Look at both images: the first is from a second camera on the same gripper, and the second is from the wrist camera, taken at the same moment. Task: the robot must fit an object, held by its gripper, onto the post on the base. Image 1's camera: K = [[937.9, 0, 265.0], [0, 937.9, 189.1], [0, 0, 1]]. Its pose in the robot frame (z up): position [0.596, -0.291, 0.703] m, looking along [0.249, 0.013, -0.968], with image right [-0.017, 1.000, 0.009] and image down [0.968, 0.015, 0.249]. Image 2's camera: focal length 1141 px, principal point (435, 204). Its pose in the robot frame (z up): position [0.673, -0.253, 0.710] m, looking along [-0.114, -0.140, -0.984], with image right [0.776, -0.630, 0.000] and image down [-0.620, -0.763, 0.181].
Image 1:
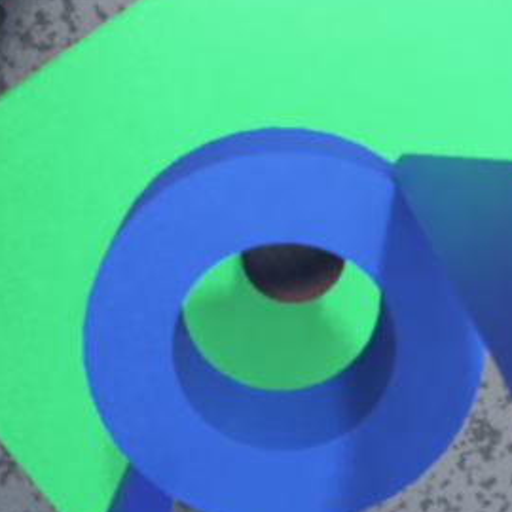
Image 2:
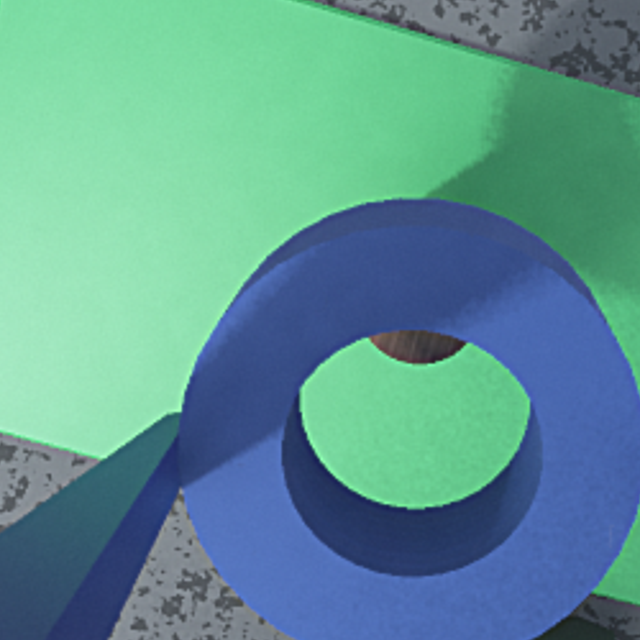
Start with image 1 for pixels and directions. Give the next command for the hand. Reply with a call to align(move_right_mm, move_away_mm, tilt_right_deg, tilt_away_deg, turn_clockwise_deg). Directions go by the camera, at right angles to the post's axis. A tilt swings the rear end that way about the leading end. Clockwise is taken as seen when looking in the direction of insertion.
align(2.6, 2.9, 0, 0, 0)
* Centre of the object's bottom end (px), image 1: (280, 299)
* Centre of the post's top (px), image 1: (293, 254)
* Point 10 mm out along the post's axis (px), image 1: (296, 274)
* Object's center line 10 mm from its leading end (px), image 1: (282, 328)
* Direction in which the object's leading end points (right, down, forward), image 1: [-0.01, -0.25, 0.97]
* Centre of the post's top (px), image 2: (419, 304)
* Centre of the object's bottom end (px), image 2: (415, 400)
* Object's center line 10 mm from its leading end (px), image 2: (413, 432)
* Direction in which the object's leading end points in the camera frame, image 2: [0.00, -0.18, 0.98]
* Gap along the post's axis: 28 mm
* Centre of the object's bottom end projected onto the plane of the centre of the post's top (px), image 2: (418, 331)
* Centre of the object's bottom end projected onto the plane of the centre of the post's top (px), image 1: (276, 238)

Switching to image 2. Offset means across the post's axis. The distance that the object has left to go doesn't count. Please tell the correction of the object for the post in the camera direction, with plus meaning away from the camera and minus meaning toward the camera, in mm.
-4 mm

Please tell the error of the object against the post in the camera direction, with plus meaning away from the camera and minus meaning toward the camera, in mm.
+4 mm
